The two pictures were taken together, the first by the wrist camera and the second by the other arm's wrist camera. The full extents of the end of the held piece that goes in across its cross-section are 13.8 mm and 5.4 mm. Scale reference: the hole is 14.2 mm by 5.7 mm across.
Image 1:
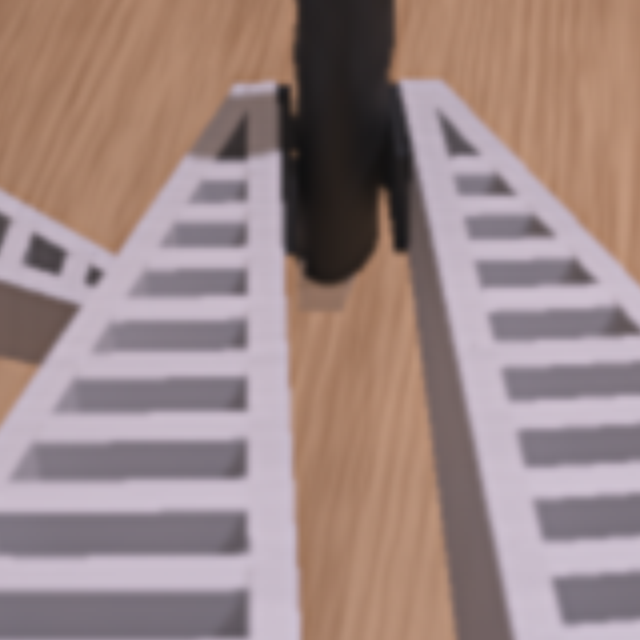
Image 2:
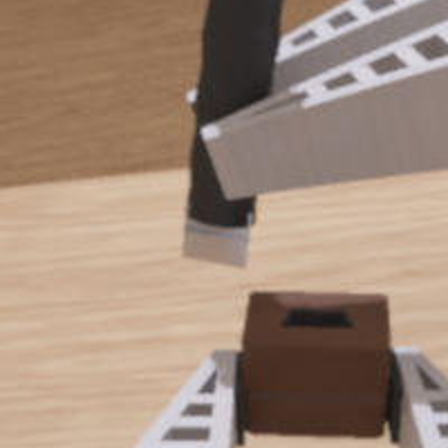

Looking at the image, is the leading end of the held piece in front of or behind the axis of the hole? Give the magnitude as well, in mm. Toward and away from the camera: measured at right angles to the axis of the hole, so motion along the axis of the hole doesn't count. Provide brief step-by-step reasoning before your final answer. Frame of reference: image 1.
Image 1: tip at (335, 275), hole at (155, 393)
Image 2: tip at (215, 257), hole at (317, 318)
Let g be the gap along the axis, d the offset away from image 1's camera, and s the offset to the right in image 1
s ≈ 22.8 mm
In image 1 it looks 13.9 mm out along the axis: 0.57 g + 0.82 d - 0.08 s = 13.9
In image 2 it looks 12.9 mm out along the axis: 0.83 g - 0.13 d + 0.53 s = 12.9
Solving: g = 3.6 mm, d = 16.7 mm
Answer: Behind, 16.7 mm

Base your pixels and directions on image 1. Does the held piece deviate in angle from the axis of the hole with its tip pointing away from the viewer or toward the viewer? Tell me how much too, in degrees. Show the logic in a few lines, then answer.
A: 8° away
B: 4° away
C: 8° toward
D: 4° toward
If it were straight, the held piece would be seen about 39° from end-on
It's seen about 31° from end-on
Its back end leans 39 - 31 = 8° toward the viewer, so its tip points away from the viewer
Answer: A

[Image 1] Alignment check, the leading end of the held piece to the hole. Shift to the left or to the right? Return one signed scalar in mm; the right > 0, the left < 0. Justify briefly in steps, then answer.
Tip at (335, 275), hole at (155, 393)
Gap along the axis ≈ 3.5 mm
Pushed straight in, it lands at (333, 292)
Its miss has a component of 177.2 px to the right
Scale that way ≈ 7.77 px/mm
Offset = 177.2 / 7.77 = 22.8 mm
Answer: -22.8

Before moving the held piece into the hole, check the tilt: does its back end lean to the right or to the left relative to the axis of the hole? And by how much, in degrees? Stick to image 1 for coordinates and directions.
Left, 2°
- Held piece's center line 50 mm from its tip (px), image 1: (345, 34)
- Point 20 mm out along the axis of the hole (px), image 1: (149, 296)
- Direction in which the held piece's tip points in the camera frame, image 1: [-0.01, 0.61, 0.79]
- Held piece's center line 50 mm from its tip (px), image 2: (241, 31)
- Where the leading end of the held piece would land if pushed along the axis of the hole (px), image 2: (216, 271)
